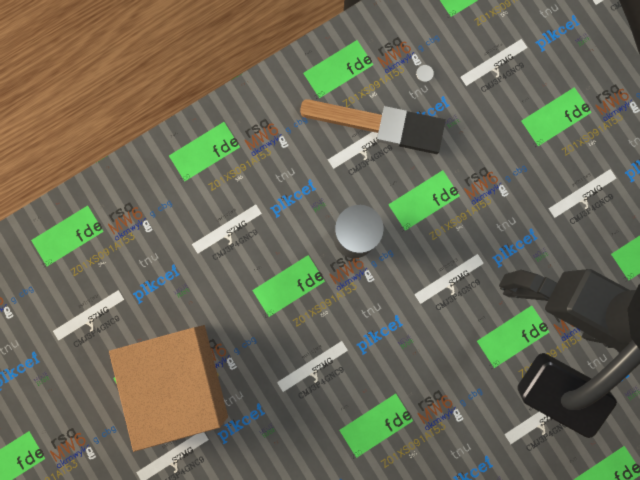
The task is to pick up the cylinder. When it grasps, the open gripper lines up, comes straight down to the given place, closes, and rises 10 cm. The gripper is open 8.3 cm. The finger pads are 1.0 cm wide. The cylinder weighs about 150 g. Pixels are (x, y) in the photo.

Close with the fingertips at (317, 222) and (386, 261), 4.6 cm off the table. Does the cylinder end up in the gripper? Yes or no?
Yes
